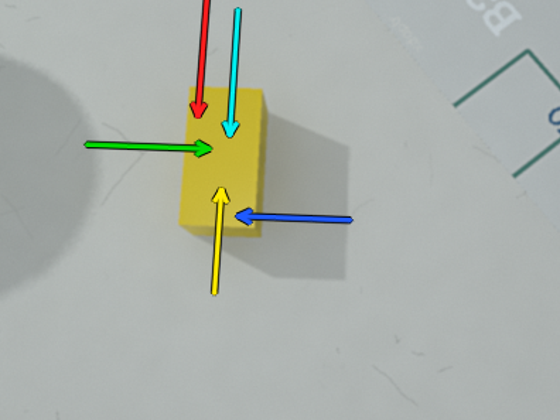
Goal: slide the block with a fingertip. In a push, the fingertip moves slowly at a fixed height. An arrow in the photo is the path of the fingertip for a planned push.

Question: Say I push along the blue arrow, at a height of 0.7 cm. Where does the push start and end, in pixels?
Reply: From (350, 220) to (238, 216)

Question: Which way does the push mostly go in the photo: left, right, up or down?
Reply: left

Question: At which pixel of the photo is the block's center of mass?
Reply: (226, 164)

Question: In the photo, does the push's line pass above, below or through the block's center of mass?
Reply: Below it

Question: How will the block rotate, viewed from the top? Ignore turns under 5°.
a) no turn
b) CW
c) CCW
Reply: b
